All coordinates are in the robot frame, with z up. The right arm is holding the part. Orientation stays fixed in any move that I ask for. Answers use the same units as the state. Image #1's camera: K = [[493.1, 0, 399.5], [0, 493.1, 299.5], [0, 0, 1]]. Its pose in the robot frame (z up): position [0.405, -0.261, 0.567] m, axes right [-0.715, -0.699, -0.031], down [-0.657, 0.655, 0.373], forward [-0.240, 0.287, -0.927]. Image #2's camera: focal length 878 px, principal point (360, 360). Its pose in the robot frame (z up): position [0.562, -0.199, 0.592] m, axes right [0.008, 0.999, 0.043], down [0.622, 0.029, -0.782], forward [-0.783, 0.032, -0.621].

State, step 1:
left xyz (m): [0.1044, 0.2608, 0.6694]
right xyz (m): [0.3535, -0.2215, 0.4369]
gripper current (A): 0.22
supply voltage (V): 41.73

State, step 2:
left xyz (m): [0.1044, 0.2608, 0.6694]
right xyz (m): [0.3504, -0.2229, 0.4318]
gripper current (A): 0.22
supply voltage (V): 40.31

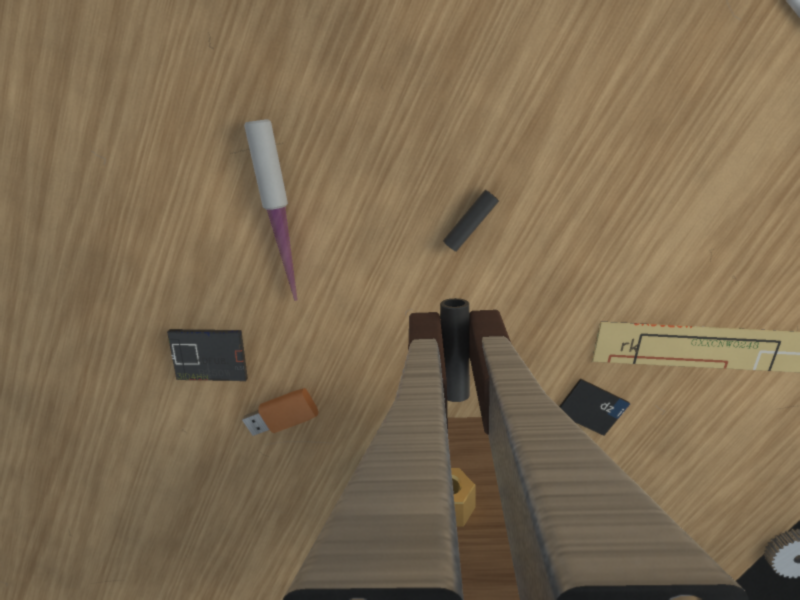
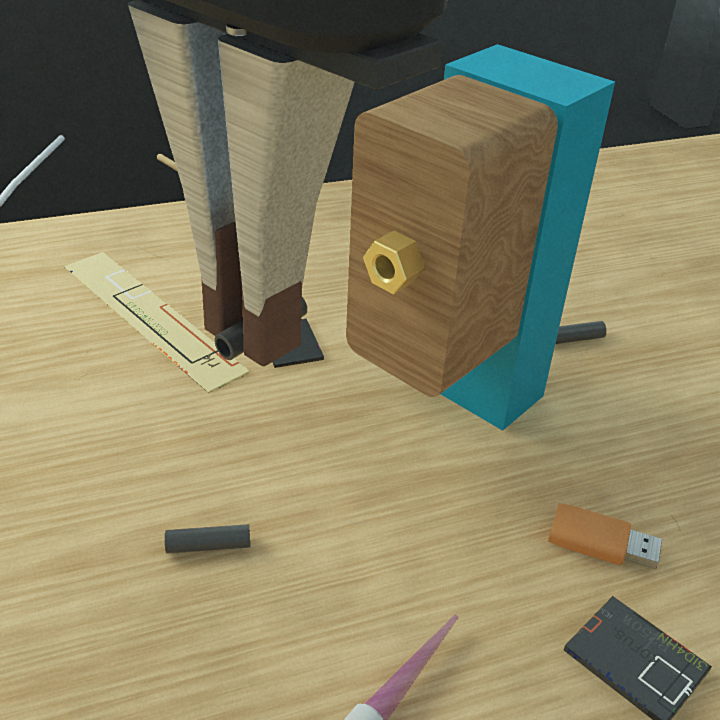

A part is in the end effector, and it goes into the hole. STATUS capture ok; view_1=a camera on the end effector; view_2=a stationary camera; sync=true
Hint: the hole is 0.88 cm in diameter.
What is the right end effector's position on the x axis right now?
0.3504 m
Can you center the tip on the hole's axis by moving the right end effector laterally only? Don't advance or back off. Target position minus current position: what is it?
[0.0023, 0.0025, -0.0019]
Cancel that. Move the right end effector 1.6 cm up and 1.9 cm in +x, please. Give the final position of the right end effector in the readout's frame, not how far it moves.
[0.3694, -0.2229, 0.4478]
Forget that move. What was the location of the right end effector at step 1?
[0.3535, -0.2215, 0.4369]
